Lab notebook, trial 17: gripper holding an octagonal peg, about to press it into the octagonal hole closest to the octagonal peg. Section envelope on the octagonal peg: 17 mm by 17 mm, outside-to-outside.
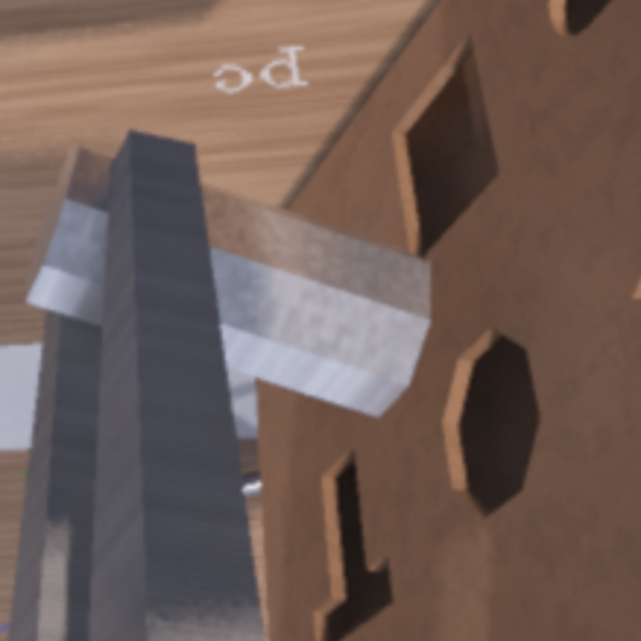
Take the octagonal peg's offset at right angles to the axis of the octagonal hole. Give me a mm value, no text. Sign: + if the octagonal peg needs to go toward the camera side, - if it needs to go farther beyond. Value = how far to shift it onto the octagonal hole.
4.5
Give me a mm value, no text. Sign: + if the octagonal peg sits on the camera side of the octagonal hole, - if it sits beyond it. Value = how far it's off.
-4.5
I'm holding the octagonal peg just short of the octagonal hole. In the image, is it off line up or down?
up
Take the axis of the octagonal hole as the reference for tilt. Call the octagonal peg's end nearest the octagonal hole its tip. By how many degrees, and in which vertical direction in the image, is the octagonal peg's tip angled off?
7° down
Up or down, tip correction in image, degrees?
Up 7°
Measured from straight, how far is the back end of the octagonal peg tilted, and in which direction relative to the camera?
6°, away from the camera
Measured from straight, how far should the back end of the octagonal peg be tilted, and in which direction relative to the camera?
6°, toward the camera
